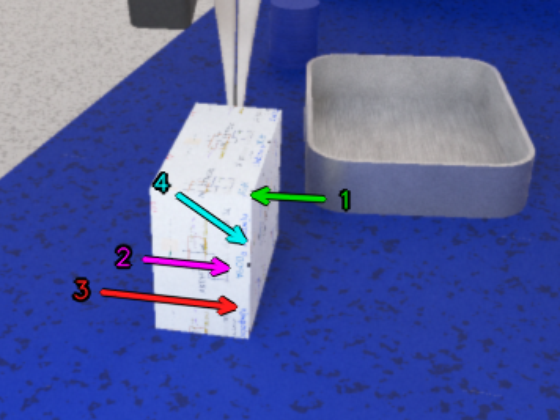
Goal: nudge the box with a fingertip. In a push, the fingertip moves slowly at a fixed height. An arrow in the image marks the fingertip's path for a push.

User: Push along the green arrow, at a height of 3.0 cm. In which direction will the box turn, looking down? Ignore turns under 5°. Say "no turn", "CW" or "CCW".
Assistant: CCW
